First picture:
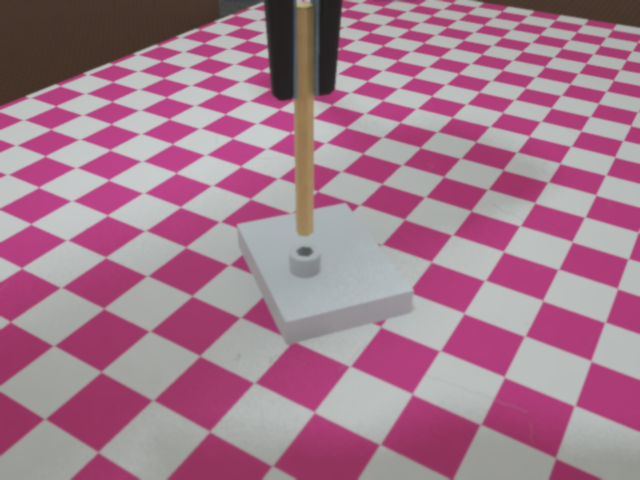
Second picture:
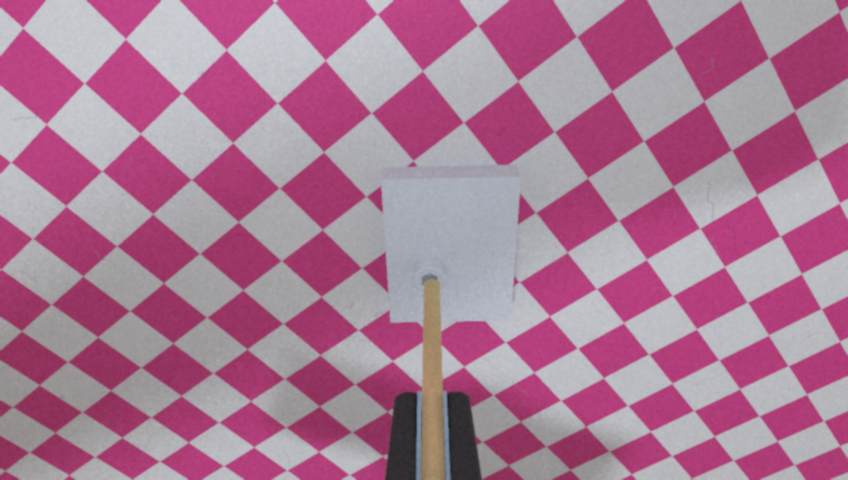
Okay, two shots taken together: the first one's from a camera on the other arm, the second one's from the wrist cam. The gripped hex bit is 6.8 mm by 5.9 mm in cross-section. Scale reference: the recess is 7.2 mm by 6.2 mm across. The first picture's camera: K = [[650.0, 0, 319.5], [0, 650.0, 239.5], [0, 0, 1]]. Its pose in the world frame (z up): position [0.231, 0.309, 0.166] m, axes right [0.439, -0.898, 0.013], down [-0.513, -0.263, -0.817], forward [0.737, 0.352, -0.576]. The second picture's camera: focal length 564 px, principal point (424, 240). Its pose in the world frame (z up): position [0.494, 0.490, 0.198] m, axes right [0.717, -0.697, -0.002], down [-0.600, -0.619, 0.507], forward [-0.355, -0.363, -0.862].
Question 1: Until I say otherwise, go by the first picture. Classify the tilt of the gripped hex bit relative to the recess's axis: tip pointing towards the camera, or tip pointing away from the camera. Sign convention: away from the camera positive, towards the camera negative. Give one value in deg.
0

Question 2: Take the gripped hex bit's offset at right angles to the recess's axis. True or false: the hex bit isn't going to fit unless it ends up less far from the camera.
True

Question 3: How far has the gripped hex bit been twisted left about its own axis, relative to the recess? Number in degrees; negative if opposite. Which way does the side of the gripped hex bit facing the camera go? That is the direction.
0

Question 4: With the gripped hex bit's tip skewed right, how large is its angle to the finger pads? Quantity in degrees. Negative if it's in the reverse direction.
0
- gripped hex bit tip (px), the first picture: (304, 232)
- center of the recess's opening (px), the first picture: (304, 251)
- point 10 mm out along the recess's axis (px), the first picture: (304, 229)
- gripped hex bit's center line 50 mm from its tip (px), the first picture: (303, 109)
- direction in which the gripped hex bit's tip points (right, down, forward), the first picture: [-0.01, 0.81, 0.58]
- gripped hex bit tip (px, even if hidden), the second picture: (431, 285)
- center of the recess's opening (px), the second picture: (429, 280)
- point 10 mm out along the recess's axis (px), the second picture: (429, 296)
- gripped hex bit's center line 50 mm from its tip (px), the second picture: (432, 383)
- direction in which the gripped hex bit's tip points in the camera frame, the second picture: [0.01, -0.51, 0.86]
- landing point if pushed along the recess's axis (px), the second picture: (431, 274)
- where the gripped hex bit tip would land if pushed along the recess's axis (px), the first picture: (304, 247)
